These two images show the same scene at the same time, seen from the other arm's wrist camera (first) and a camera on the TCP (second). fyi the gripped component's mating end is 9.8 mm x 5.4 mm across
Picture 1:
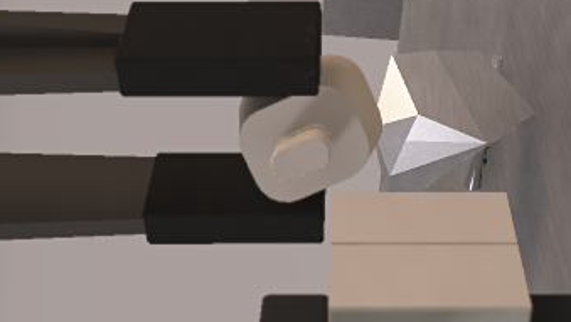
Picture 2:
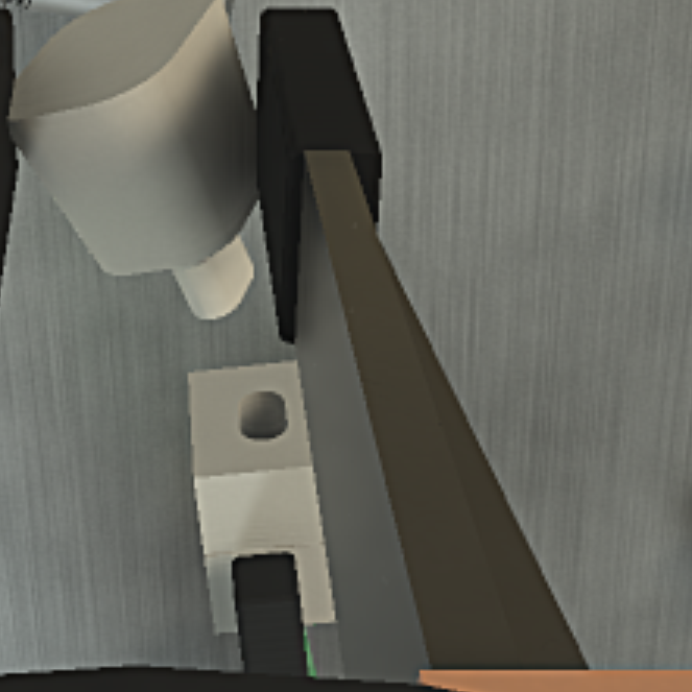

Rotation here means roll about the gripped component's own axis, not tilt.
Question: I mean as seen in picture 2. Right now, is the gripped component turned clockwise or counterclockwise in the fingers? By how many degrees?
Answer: clockwise, 24°

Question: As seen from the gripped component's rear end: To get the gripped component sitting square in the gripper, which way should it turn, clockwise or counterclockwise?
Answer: counterclockwise

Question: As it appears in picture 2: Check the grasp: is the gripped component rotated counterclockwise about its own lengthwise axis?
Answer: no

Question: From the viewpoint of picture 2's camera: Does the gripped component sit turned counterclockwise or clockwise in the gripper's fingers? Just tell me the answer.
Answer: clockwise
